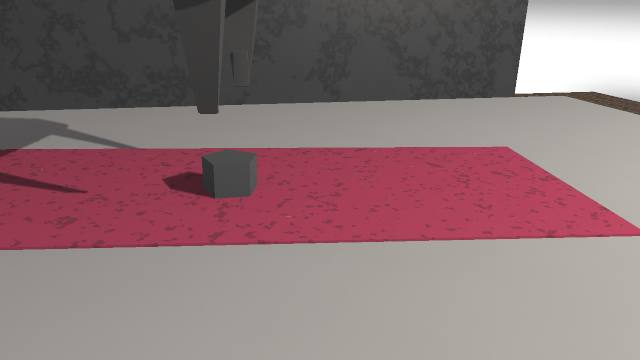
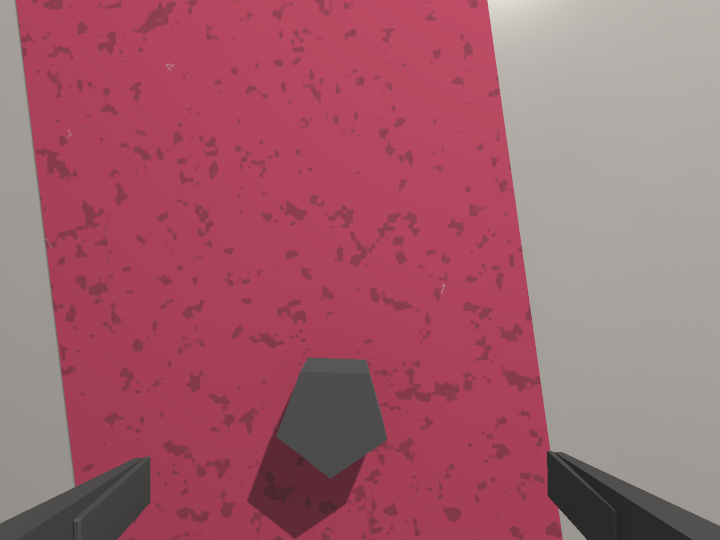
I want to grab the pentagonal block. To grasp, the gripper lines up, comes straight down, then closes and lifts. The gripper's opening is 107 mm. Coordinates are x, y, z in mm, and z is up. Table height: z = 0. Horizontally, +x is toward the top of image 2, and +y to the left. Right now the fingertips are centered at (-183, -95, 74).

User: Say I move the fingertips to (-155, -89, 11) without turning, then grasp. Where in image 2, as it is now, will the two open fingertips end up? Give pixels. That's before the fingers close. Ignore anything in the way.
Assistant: (209, 338) and (459, 336)

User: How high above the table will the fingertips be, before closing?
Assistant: 11 mm

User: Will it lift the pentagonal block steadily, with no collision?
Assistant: No

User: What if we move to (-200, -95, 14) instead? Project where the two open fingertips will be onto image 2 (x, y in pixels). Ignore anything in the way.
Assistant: (222, 448) and (477, 445)

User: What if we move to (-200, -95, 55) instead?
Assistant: (180, 503) and (517, 497)

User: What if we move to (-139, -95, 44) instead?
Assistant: (195, 305) and (503, 304)

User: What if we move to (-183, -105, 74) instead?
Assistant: (187, 478) and (581, 472)
